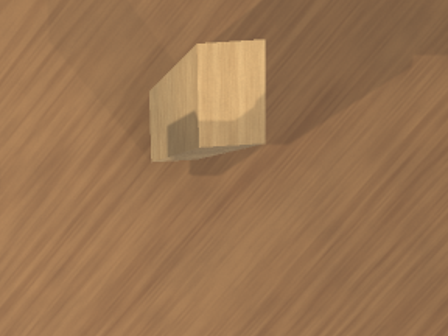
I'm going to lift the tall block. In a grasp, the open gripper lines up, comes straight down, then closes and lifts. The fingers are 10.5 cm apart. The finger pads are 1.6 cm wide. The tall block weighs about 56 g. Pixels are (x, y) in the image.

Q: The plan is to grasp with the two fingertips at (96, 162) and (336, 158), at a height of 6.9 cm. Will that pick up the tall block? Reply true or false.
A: true
